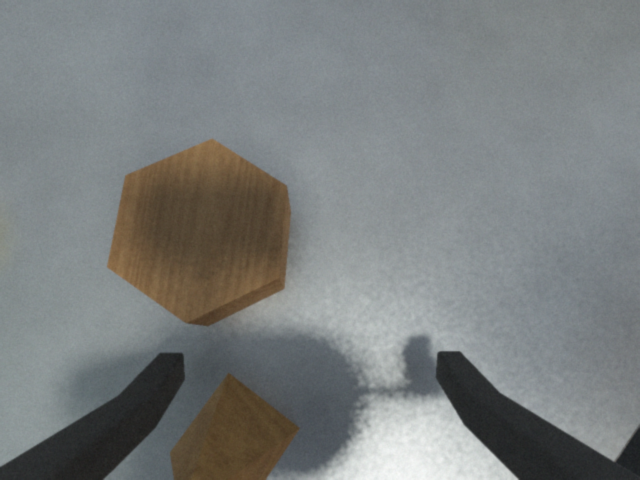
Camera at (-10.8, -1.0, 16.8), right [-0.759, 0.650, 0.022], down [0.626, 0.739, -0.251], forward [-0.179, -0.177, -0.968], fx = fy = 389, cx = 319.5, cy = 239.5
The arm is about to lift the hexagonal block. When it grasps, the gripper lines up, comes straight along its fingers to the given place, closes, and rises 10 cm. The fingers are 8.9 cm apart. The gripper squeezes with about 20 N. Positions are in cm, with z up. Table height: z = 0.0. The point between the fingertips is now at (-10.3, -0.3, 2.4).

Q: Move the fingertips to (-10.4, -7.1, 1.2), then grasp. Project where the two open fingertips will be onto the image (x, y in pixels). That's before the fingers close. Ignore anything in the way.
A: (98, 232) and (314, 232)

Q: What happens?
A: It's held firmly, and lifts cleanly.
